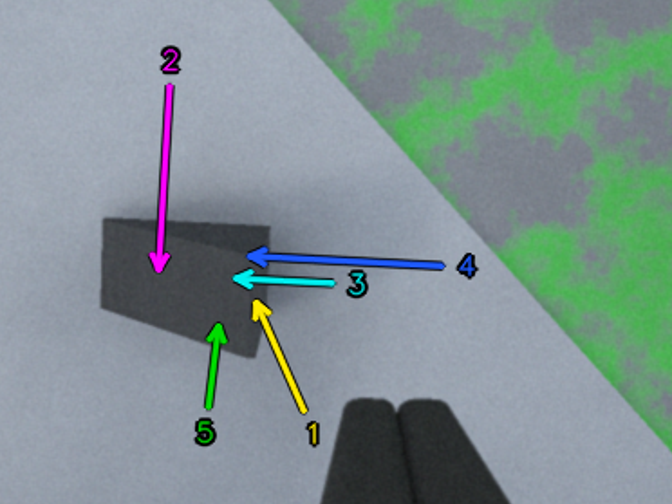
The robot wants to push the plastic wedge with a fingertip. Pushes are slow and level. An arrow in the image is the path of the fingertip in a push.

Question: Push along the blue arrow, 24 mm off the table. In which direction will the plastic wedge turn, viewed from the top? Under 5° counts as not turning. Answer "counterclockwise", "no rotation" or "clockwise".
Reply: counterclockwise
